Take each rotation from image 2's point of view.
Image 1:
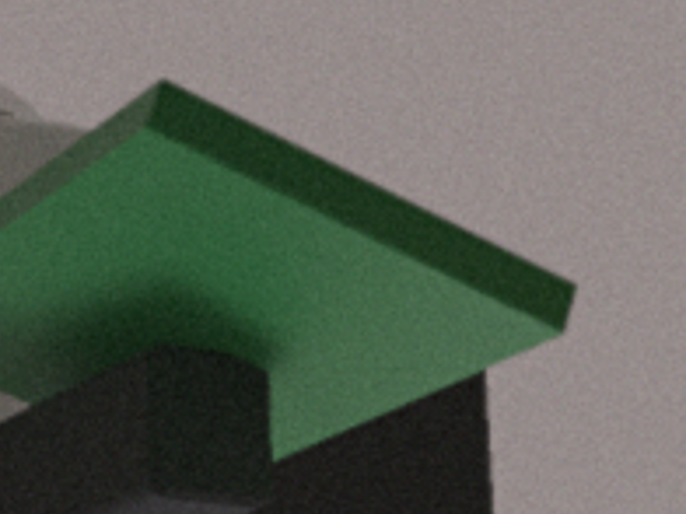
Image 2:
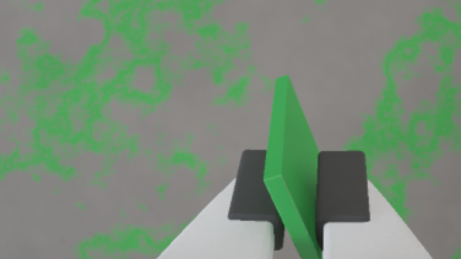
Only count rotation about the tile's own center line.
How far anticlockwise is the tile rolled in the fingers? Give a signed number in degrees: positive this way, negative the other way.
19
